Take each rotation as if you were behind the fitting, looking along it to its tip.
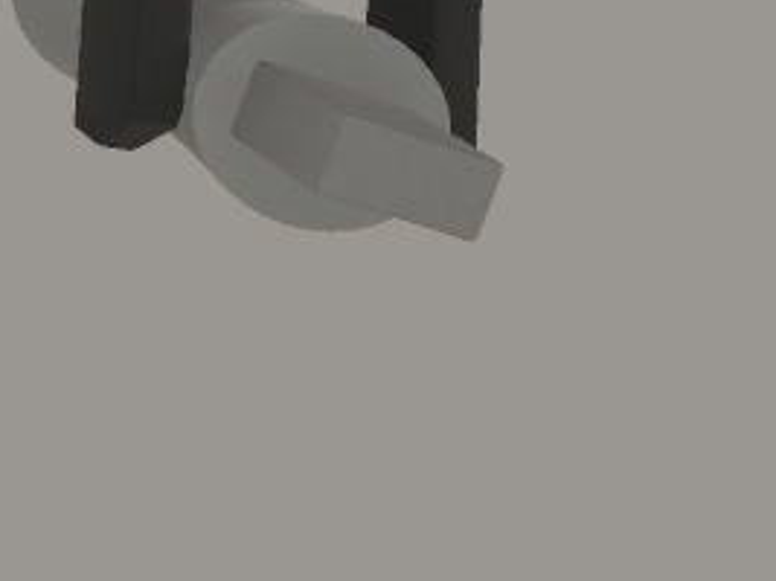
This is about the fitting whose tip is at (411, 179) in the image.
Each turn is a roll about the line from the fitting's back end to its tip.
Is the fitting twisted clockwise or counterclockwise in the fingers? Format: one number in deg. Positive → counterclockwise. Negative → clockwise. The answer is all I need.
8.3
